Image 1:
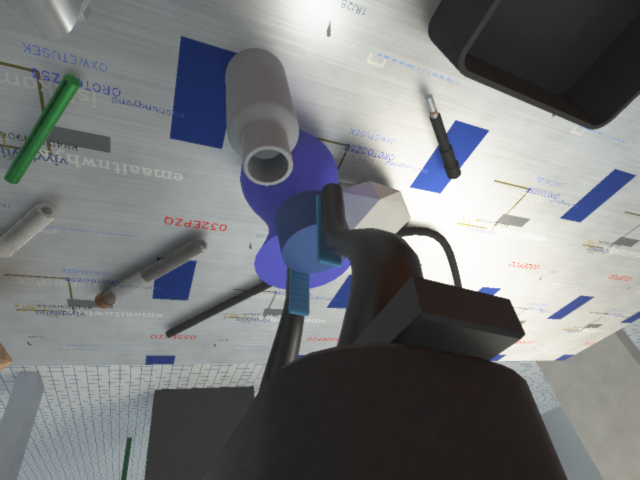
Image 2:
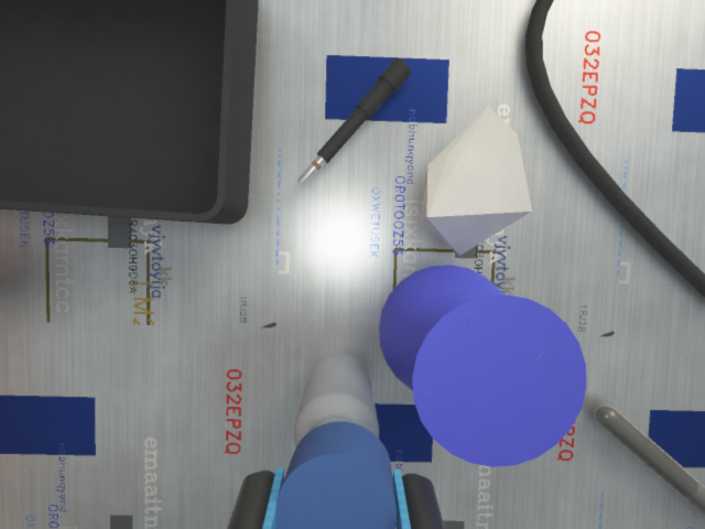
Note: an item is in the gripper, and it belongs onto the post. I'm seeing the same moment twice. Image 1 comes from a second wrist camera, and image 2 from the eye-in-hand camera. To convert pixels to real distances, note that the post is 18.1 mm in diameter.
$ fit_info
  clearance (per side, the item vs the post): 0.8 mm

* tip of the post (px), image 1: [268, 166]
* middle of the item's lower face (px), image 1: [307, 216]
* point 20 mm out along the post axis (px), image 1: [273, 204]
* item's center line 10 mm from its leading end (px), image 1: [314, 237]
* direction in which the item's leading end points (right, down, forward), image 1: [-0.23, -0.72, 0.66]
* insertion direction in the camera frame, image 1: [-0.17, -0.74, 0.65]
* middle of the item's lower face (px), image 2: [340, 470]
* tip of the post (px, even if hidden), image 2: [334, 470]
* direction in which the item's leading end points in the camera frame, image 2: [0.03, -0.02, 1.00]
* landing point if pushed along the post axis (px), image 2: [341, 427]
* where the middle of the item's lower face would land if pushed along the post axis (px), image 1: [299, 176]
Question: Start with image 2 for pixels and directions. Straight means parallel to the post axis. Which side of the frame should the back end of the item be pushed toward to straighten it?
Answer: Right
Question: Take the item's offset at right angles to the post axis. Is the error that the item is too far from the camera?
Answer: No
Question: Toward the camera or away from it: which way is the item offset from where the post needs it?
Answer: Toward
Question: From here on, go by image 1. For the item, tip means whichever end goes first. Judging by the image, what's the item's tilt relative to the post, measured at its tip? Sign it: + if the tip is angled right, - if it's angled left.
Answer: -3°
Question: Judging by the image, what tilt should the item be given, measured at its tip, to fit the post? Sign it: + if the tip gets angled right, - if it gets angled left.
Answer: 3°
